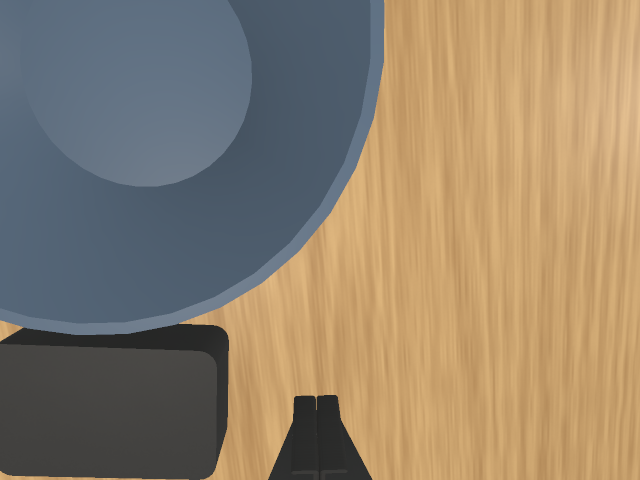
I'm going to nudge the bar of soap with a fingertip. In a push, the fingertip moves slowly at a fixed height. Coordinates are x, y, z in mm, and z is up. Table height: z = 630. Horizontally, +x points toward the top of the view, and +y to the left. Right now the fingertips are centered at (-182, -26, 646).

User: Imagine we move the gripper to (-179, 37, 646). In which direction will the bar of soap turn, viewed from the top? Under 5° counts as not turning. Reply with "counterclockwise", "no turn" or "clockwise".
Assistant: no turn
